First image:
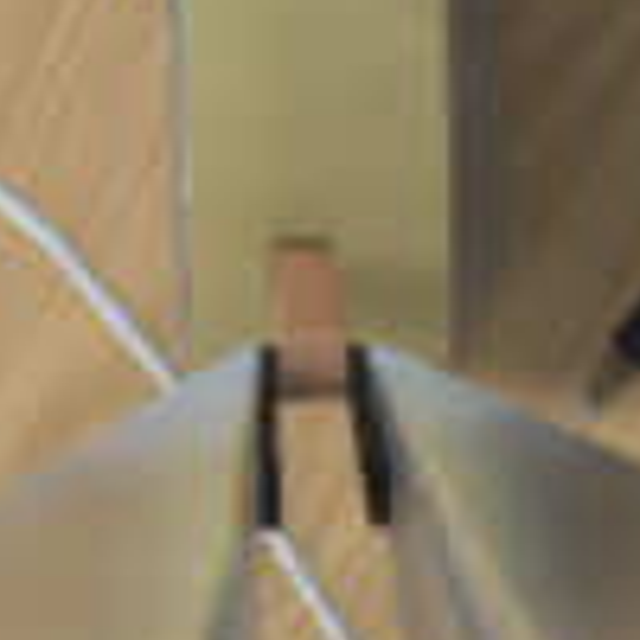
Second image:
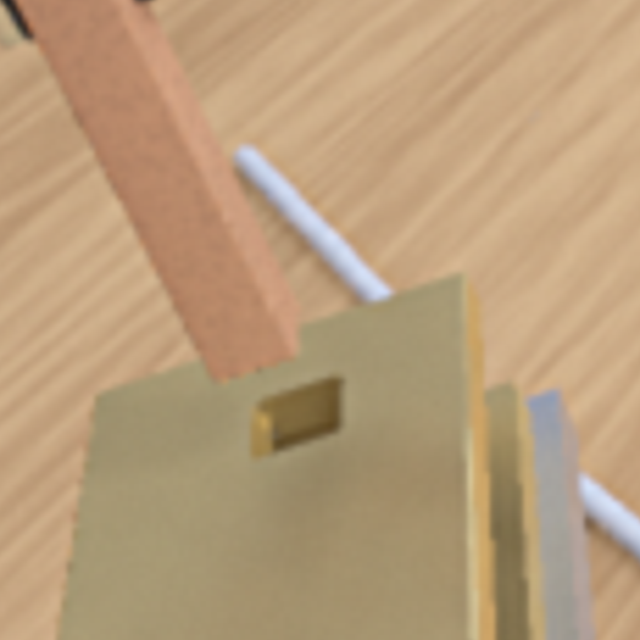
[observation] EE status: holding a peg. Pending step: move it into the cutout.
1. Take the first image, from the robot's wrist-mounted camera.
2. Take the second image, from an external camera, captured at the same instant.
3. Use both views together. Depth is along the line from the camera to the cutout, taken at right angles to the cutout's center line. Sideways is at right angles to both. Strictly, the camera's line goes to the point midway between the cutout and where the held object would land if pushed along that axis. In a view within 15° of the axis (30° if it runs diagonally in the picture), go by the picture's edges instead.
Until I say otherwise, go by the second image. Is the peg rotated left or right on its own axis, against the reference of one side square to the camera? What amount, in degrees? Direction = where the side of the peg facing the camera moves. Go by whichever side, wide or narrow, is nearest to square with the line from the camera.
Unclear from this view: somewhere between 25° left and 3° right. A closer look or another angle would help.
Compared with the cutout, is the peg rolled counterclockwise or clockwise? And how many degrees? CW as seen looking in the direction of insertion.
Unclear from this view: probably between 7° clockwise and 20° counterclockwise. I'd look again from closer, or from another side.
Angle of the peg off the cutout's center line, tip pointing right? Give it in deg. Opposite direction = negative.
0
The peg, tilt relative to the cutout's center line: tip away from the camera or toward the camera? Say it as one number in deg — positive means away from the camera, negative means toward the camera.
0
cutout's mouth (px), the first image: (303, 269)
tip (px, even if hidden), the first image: (304, 275)
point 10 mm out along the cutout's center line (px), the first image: (305, 287)
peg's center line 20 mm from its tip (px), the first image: (308, 317)
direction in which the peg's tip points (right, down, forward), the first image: [0.04, -0.25, 0.97]
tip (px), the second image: (258, 347)
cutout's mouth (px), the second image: (296, 416)
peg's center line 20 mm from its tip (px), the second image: (158, 148)
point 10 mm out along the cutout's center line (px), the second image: (249, 322)
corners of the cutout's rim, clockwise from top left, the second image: (253, 402), (343, 372), (341, 431), (248, 462)
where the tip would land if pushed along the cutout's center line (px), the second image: (297, 424)
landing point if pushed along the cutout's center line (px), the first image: (302, 261)
